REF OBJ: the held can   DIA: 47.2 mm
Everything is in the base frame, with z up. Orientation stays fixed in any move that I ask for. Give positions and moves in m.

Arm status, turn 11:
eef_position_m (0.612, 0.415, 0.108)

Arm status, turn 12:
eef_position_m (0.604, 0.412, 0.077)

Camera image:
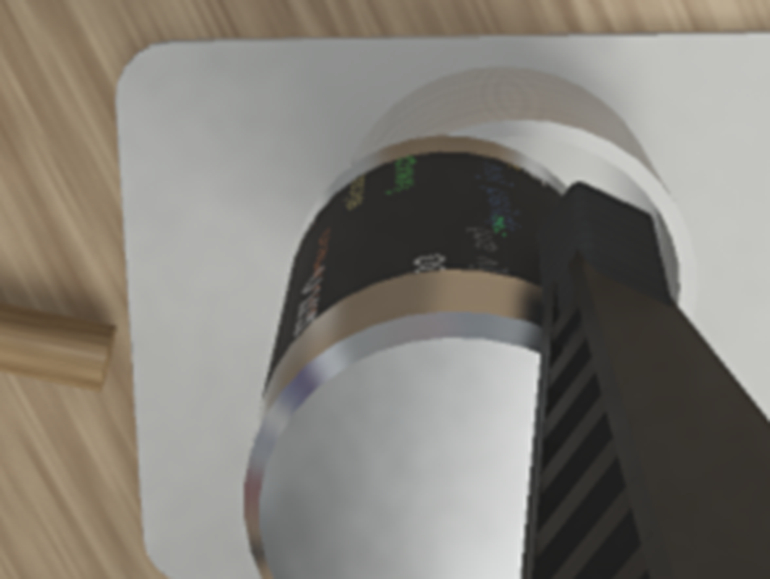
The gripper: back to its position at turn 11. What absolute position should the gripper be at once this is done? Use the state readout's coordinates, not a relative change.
(0.612, 0.415, 0.108)
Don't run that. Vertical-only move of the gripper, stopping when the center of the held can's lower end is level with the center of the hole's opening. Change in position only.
(0.000, 0.000, -0.007)
